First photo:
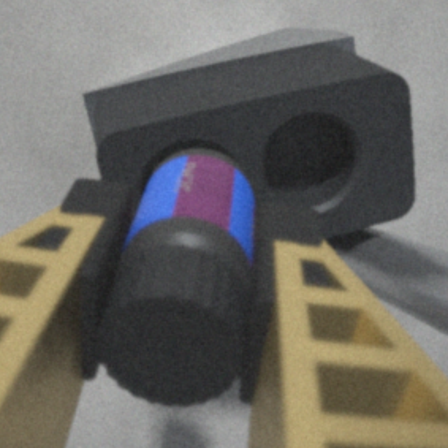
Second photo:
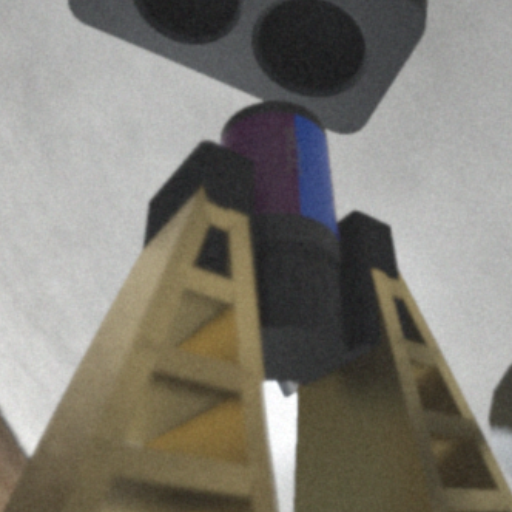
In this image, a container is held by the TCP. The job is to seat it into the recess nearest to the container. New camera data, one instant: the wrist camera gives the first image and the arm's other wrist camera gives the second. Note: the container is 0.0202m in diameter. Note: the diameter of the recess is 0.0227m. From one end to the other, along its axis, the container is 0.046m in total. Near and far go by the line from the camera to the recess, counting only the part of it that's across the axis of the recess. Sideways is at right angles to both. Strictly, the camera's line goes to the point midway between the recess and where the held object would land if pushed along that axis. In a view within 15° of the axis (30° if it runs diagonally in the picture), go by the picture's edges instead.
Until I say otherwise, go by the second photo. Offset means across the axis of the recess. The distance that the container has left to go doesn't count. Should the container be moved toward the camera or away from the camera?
toward the camera
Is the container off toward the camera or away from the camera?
away from the camera
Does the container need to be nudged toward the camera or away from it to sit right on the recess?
Toward it
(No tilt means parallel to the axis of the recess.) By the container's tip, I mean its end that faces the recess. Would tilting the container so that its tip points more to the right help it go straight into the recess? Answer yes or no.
yes
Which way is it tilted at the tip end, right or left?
left
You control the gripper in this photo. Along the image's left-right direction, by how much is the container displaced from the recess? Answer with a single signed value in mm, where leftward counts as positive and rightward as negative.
+1.0 mm
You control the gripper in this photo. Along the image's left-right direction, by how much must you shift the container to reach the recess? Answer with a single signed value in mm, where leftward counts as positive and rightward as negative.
-1.0 mm
